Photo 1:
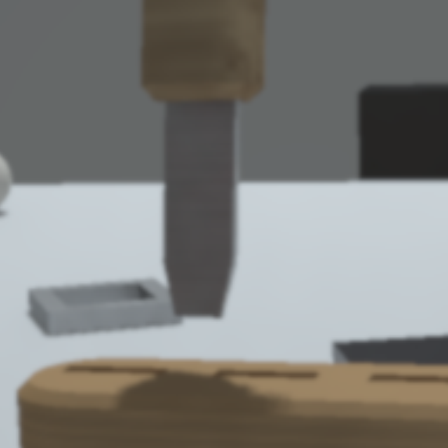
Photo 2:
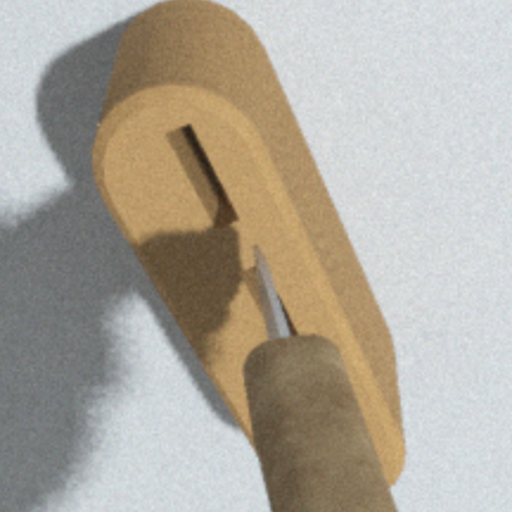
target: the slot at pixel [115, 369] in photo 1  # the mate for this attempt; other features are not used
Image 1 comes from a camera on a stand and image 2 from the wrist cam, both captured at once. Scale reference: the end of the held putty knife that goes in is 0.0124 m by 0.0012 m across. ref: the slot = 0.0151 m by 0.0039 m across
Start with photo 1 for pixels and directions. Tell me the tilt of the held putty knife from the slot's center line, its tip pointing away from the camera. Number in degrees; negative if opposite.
-9
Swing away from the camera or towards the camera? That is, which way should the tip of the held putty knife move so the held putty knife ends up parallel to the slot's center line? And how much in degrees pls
Away, 9°
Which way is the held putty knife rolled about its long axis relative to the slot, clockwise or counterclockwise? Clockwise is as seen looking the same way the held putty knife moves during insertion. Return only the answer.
Clockwise
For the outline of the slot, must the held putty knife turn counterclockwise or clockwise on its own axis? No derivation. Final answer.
Counterclockwise
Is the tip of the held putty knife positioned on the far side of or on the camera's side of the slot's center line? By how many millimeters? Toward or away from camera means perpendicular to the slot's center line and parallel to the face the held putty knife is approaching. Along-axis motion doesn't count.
Camera's side, 1.2 mm
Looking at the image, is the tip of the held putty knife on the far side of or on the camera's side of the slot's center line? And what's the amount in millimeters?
Camera's side, 1.2 mm
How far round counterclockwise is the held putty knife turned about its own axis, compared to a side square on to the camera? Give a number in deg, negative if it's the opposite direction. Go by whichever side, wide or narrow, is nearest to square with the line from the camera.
-36
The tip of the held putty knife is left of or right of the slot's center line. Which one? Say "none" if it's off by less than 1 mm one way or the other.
Right
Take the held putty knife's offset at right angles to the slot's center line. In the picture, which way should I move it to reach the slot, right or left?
left
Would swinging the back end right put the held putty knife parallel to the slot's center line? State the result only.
No
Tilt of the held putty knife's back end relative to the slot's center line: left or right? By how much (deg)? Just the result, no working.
Right, 3°
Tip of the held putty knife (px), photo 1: (198, 317)
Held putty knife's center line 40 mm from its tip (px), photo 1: (203, 38)
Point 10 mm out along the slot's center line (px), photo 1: (112, 301)
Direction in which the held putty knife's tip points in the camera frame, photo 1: [-0.02, 1.00, 0.00]
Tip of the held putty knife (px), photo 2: (258, 270)
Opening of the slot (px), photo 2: (203, 178)
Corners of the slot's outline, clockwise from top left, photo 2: (164, 133), (190, 123), (240, 220), (215, 229)
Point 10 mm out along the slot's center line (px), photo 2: (199, 214)
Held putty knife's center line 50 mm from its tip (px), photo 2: (321, 482)
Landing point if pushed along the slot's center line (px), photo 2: (259, 244)
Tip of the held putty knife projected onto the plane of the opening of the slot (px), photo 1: (200, 367)
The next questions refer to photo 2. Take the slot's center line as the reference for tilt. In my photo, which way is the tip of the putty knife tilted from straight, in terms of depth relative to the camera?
Away from the camera
